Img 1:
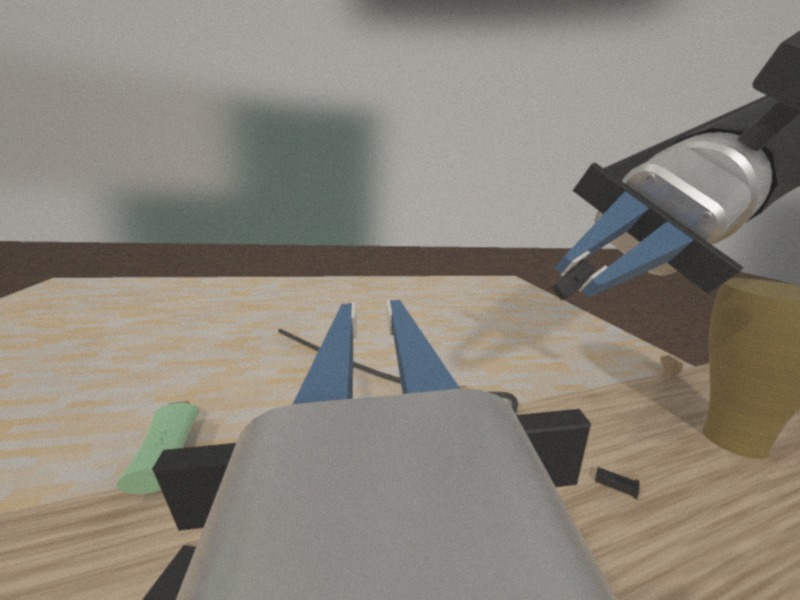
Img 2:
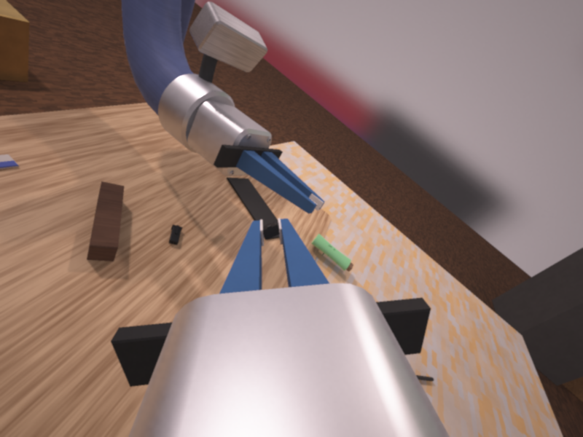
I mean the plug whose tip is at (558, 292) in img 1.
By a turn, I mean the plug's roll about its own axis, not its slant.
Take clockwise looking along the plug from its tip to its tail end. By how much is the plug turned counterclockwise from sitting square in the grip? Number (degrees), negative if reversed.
-18
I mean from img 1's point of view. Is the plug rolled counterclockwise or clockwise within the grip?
clockwise
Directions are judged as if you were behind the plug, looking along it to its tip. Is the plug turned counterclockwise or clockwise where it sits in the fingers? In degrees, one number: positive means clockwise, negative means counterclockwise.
-18
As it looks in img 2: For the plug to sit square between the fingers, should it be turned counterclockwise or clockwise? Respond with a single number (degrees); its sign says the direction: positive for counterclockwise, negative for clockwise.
-18
